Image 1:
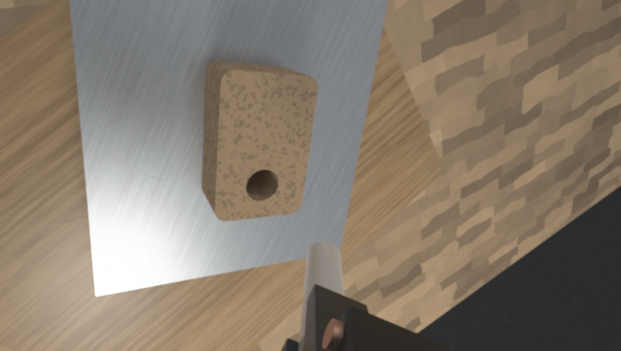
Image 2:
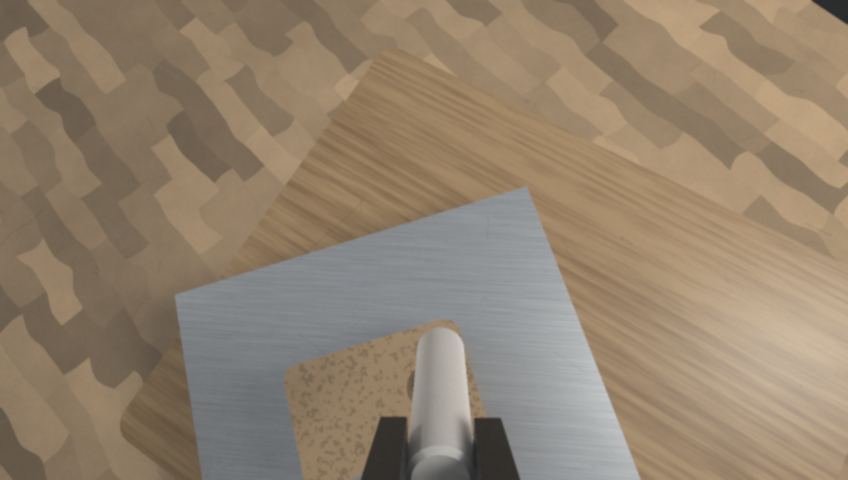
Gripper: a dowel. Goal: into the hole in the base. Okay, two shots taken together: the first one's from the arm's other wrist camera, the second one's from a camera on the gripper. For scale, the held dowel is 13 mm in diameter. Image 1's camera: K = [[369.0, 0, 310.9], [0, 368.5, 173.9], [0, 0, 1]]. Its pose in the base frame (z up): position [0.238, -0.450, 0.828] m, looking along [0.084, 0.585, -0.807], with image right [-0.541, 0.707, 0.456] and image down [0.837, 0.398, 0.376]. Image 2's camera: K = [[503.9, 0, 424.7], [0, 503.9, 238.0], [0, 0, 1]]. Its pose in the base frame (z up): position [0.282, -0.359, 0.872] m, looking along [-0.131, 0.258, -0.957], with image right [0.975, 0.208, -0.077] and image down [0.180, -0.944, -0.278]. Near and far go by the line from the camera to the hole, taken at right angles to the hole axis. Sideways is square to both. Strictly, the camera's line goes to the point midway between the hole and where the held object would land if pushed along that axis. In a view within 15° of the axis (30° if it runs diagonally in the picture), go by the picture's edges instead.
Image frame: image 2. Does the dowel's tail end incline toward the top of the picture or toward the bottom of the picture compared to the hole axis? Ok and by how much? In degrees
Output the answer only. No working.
30.5 degrees down

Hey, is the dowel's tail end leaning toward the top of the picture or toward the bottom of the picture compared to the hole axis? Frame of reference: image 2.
Down

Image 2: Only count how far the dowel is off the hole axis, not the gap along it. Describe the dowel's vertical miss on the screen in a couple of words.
Too far up

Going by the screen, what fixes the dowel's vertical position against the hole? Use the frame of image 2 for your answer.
Bring it lower
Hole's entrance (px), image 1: (262, 185)
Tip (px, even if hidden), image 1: (323, 255)
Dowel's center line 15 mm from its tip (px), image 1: (323, 275)
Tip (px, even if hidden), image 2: (440, 346)
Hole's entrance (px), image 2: (428, 387)
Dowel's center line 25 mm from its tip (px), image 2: (440, 395)
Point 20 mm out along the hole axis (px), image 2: (423, 387)
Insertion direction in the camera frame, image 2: [0.08, 0.28, 0.96]
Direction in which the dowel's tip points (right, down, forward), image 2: [0.03, -0.25, 0.97]
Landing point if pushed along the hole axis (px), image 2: (446, 356)
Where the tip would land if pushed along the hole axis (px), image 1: (277, 202)

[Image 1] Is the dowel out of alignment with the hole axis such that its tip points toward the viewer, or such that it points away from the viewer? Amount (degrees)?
25.6 degrees away

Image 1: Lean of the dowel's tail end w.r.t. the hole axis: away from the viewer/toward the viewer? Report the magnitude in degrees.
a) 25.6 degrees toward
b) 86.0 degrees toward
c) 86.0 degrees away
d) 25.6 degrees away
a
